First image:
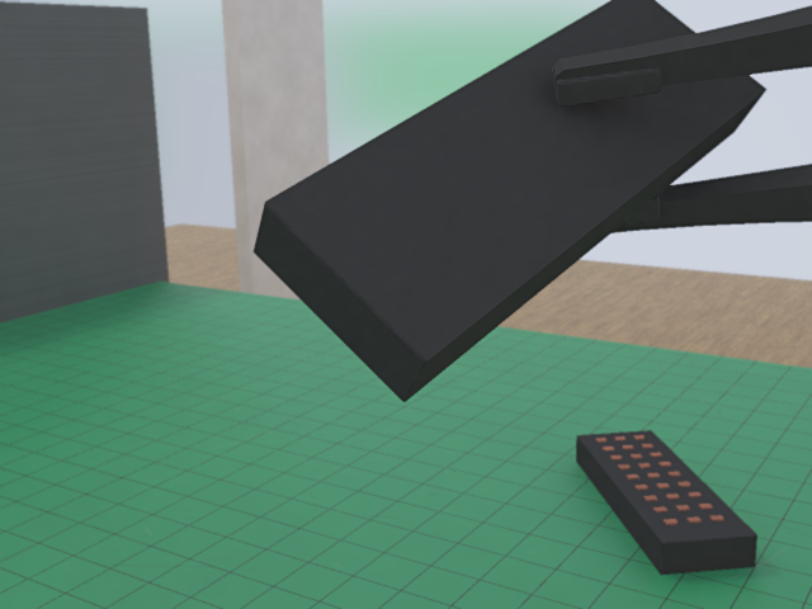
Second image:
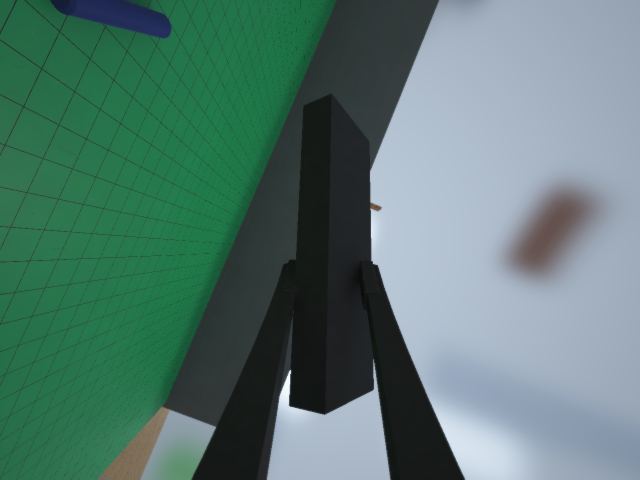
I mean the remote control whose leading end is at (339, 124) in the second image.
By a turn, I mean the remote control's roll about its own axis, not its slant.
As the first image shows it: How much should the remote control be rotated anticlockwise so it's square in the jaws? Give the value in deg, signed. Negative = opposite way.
30
